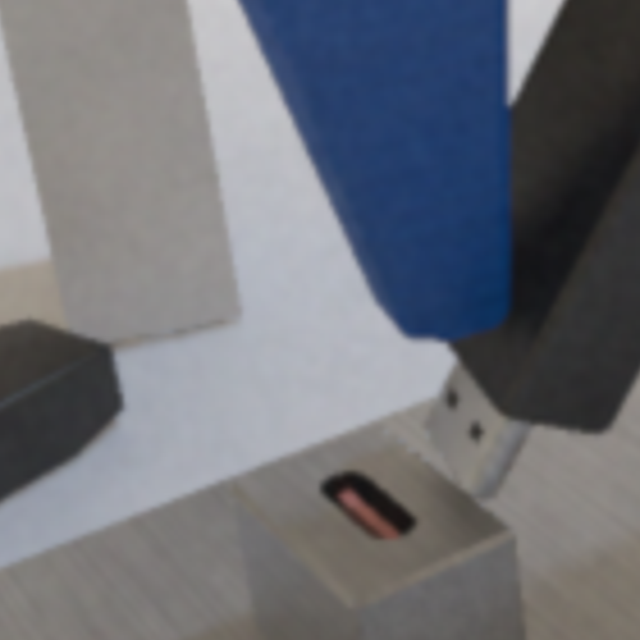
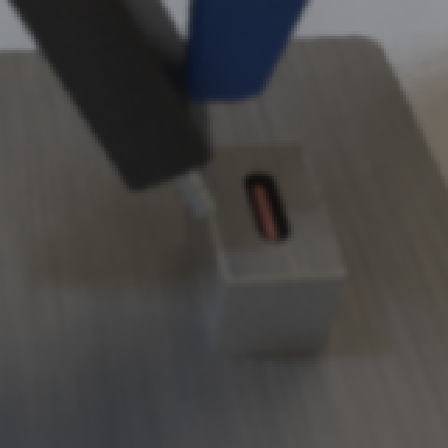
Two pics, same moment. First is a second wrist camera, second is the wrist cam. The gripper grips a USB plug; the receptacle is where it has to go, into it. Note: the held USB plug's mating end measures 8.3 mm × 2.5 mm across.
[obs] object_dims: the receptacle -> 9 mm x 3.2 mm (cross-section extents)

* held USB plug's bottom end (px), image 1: (457, 462)
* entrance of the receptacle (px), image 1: (367, 504)
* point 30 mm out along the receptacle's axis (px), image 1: (297, 31)
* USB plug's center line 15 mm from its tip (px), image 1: (565, 256)
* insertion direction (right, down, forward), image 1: [0.06, 0.91, 0.41]
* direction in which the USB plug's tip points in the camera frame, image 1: [-0.45, 0.85, 0.25]
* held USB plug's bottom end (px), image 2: (204, 191)
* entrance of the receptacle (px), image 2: (266, 206)
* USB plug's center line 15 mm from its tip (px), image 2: (130, 68)
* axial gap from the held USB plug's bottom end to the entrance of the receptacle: 1.1 mm
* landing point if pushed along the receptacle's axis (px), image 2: (203, 199)
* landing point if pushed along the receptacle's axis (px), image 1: (459, 478)
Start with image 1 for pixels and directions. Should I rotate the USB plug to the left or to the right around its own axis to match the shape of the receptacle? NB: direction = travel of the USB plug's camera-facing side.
right
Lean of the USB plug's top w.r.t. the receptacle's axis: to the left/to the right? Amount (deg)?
31.2 degrees right
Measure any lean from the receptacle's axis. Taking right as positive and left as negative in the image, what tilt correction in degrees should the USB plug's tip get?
31.2°
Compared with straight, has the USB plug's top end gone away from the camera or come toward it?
Away
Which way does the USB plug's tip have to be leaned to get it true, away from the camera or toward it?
Away
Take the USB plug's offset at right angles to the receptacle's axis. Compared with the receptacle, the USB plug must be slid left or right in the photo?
Left
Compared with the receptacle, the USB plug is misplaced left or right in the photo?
Right
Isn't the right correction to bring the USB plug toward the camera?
Yes
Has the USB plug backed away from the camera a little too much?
Yes
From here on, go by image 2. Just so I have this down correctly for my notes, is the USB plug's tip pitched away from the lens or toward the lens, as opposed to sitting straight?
Toward
